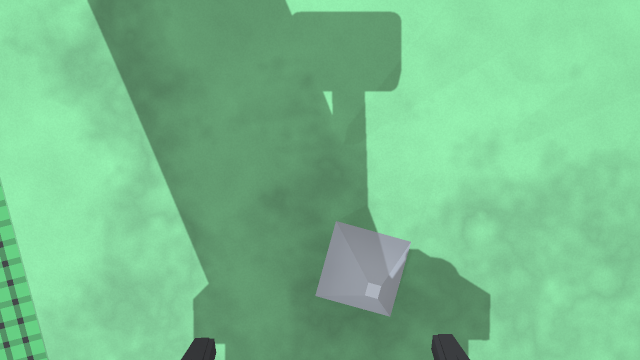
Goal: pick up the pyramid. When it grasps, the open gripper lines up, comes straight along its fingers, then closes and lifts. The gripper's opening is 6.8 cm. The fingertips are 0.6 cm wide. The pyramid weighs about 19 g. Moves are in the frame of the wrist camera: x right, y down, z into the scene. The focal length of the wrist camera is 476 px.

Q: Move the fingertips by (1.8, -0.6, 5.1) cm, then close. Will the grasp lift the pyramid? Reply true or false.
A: true

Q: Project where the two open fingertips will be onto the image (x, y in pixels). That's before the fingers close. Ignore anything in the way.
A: (284, 287) and (444, 285)
